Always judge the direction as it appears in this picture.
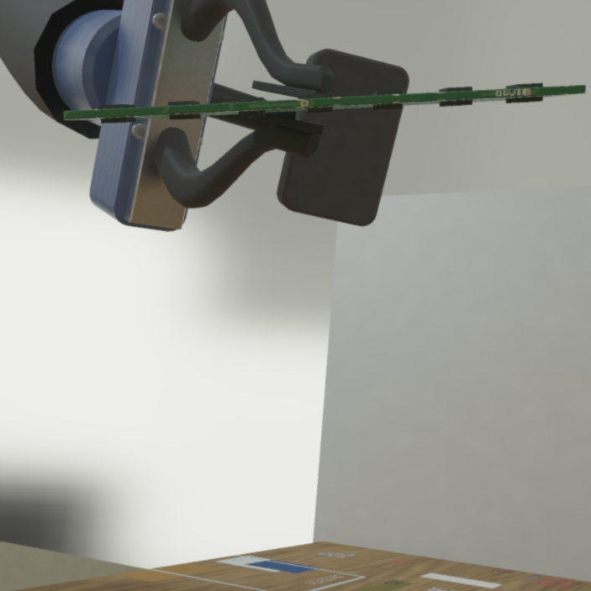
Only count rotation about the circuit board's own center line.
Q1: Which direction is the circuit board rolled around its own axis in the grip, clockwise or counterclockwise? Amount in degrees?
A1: 15° counterclockwise
